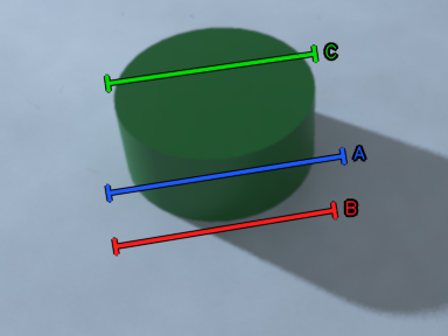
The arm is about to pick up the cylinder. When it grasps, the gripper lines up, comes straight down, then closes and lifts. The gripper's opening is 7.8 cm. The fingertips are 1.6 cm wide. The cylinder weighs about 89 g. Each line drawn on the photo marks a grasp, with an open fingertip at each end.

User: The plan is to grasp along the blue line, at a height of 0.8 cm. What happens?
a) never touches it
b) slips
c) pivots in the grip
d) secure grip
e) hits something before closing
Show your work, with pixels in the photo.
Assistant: Open fingertips: (108, 193) and (343, 156)
Way in: clear.
The fingers overlap it by 2.1 cm from their tips.
Width at the pads: 6.2 cm
Once gripped, the pads press on it about 20° from head-on.
Weight: about 89 g
Center of mass: (217, 119), 2.0 cm horizontally from the middle of where it's gripped
The pads can hold that.
Answer: d
